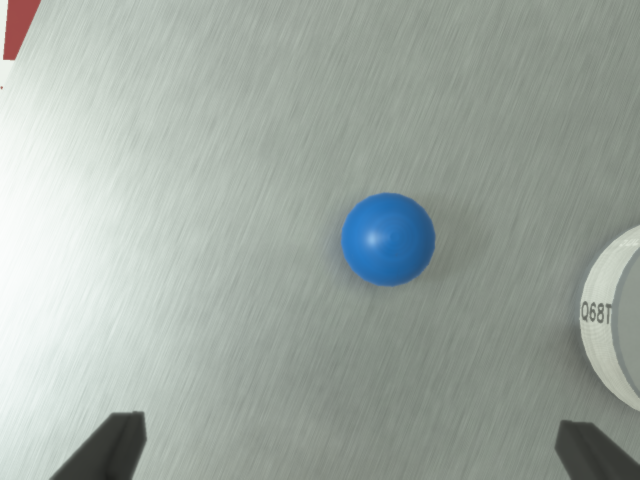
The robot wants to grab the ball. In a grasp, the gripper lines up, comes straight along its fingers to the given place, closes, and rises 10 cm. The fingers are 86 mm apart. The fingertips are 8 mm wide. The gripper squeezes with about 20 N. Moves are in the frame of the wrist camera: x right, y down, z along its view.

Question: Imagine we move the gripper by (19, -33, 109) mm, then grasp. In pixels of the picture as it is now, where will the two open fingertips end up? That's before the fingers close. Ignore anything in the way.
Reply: (275, 254) and (492, 259)

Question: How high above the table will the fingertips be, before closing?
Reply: 18 mm

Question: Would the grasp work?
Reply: Yes.
